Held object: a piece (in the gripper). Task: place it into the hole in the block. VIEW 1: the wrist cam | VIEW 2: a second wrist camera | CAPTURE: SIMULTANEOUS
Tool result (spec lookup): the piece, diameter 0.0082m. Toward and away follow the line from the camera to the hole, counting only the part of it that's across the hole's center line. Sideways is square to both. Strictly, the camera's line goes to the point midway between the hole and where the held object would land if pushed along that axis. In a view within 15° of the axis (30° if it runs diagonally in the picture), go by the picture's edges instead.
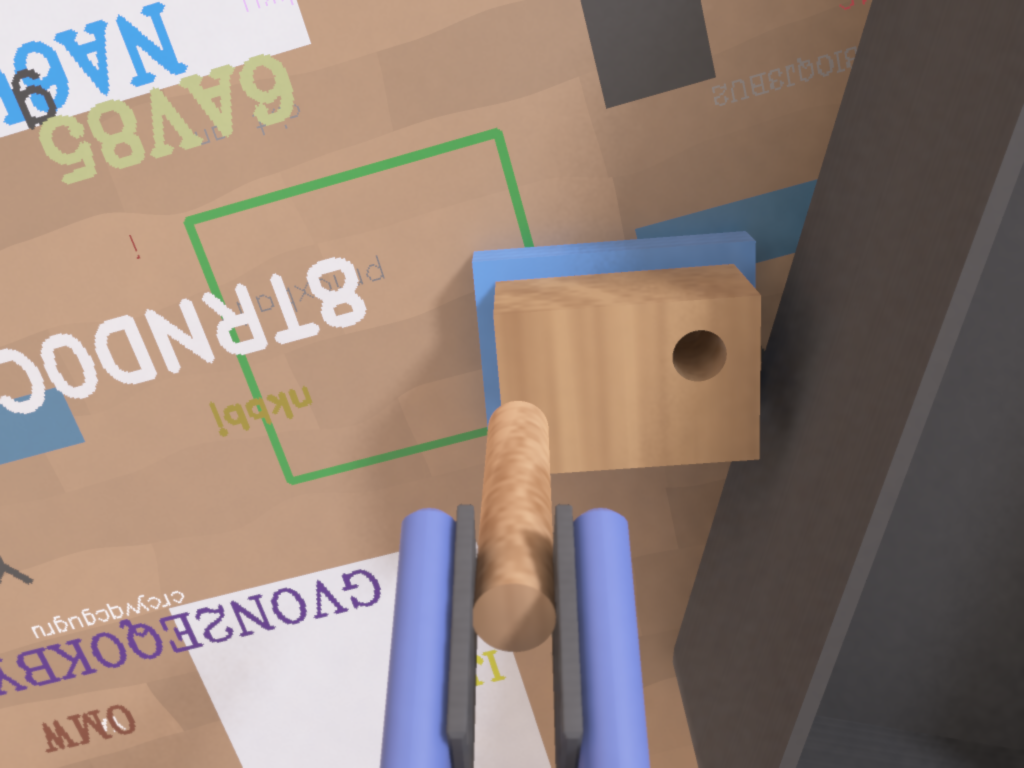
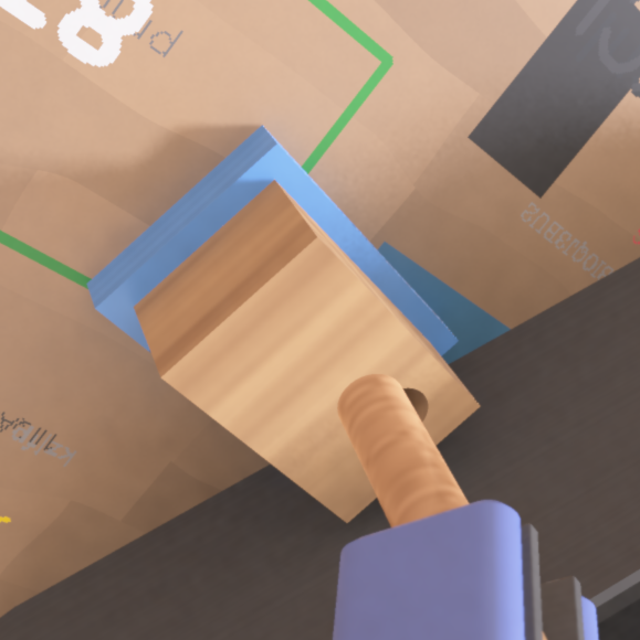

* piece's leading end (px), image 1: (518, 428)
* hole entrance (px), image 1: (699, 356)
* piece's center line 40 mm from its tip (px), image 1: (514, 607)
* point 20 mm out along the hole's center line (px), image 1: (723, 400)
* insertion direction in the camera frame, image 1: [0.00, -0.35, 0.94]
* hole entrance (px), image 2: (401, 412)
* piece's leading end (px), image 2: (370, 403)
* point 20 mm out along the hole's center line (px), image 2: (452, 486)
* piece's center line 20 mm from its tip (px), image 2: (426, 508)
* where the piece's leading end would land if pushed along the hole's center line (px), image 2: (295, 286)
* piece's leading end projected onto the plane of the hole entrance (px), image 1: (517, 354)
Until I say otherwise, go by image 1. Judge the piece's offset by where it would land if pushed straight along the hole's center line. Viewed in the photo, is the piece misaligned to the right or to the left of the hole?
Left
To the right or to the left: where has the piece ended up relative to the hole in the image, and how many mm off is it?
To the left, 29 mm
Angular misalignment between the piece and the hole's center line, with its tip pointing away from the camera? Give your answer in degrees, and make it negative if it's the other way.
-3
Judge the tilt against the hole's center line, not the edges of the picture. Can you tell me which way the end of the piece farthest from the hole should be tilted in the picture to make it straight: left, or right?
Right
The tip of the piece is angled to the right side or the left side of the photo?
It is angled to the right side.
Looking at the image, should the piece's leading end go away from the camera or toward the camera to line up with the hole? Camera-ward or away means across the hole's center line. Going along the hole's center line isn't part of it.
away
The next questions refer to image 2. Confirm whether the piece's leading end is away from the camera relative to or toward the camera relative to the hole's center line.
toward
